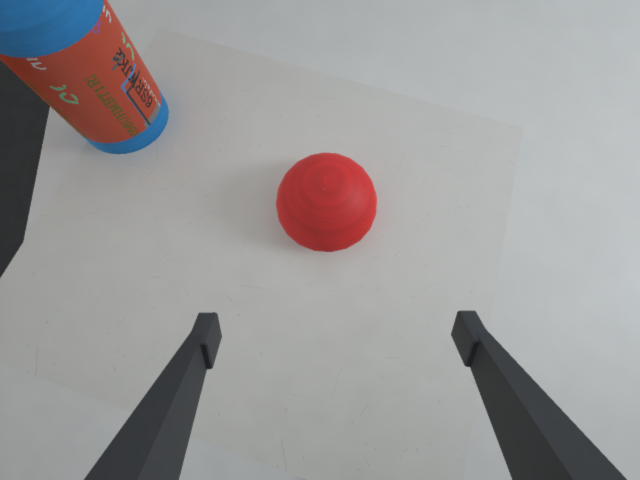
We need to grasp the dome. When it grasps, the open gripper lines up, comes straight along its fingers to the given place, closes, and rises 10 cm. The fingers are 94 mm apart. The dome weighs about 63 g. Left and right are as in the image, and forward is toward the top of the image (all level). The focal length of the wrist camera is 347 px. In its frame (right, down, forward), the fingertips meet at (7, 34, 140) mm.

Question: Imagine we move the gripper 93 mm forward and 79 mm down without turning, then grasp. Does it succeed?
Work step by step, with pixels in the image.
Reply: Open fingertips: (260, 198) and (394, 198)
Their height above the table: 13 mm
Way in: clear.
The fingers overlap it by 27 mm from their tips.
Width at the pads: 70 mm
Once gripped, the pads press on it about 15° from head-on.
Weight: about 63 g
Center of mass: (327, 195)
The pads can hold that.
Answer: Yes
